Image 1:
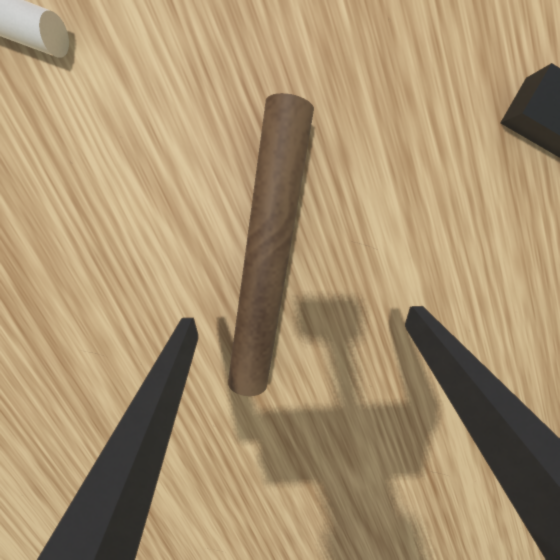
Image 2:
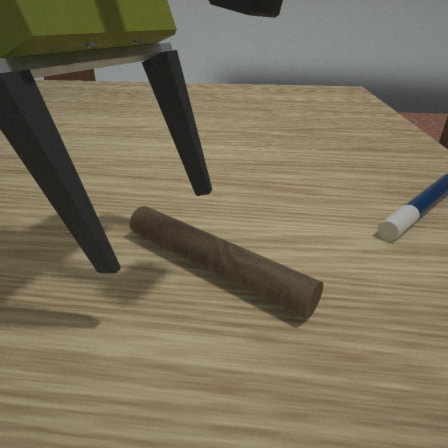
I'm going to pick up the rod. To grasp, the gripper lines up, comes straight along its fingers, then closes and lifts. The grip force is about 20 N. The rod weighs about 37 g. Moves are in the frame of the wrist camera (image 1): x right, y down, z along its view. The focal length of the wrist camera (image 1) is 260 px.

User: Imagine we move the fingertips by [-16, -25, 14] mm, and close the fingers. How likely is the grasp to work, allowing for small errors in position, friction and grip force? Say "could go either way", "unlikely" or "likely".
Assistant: could go either way
